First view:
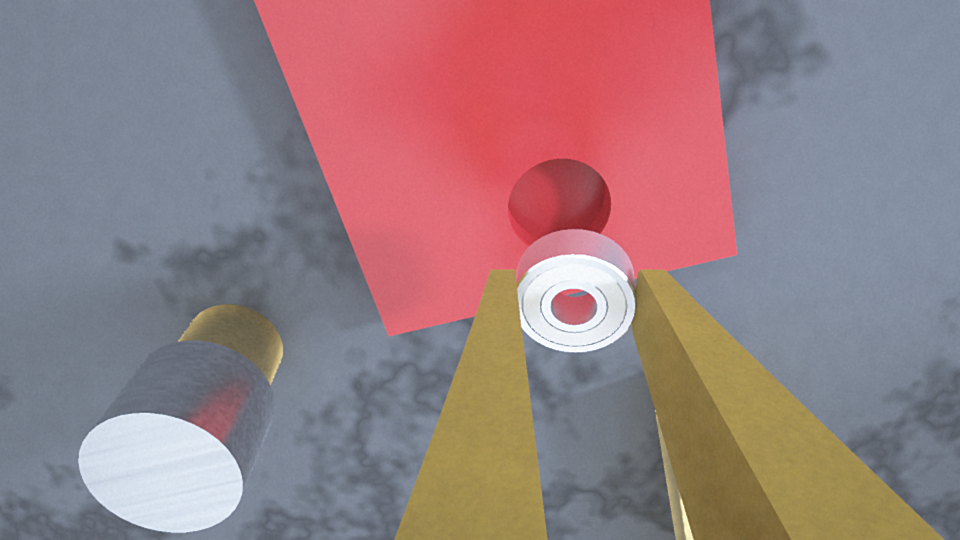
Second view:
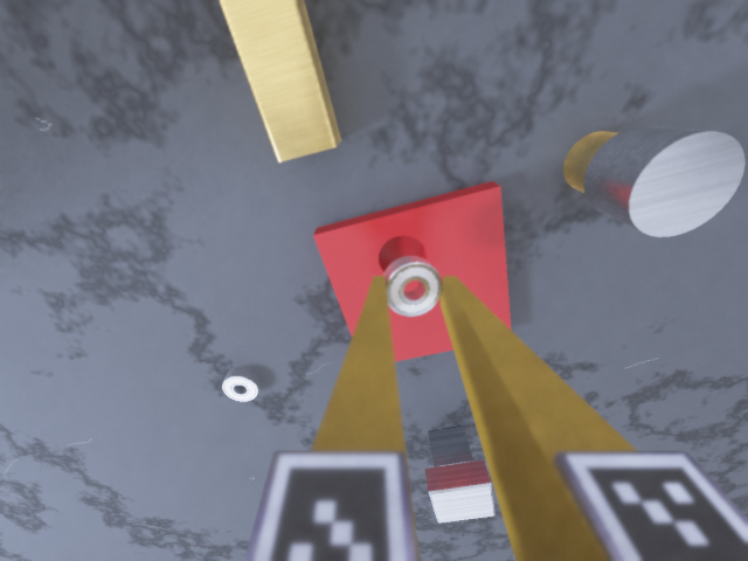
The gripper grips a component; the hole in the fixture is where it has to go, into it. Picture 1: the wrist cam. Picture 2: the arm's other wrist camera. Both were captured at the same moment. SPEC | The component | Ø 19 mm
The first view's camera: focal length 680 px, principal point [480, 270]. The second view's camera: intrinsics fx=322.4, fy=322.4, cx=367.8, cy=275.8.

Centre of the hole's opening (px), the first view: [559, 208]
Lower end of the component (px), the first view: [574, 279]
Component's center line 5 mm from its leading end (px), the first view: [573, 297]
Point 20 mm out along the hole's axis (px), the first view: [571, 254]
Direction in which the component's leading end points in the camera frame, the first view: [0.12, -0.57, 0.81]
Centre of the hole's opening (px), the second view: [402, 258]
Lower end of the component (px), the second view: [409, 282]
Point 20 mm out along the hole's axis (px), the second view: [407, 282]
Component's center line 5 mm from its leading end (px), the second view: [412, 287]
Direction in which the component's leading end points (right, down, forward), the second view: [-0.12, -0.36, 0.92]
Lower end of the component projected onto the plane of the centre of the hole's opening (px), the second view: [402, 252]
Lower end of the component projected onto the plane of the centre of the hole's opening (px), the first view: [559, 219]
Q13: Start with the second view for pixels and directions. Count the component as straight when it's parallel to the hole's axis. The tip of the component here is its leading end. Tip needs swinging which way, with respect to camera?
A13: Toward the camera.
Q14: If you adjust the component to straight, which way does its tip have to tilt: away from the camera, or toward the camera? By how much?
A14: Toward the camera, 5.6 degrees
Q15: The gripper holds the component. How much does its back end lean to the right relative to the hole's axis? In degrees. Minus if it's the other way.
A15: 8.8
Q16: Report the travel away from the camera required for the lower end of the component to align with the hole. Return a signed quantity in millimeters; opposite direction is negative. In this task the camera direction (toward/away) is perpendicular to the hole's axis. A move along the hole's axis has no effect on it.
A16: 2
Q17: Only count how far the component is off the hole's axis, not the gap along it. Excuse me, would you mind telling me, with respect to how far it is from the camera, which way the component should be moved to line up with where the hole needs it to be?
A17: Farther from the camera
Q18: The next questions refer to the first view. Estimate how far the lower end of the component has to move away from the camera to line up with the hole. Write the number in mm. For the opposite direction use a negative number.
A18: -2
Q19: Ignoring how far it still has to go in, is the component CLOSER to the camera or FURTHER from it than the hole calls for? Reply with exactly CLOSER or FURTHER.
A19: FURTHER
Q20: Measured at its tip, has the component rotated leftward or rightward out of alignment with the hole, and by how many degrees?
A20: Rightward, 9.0°
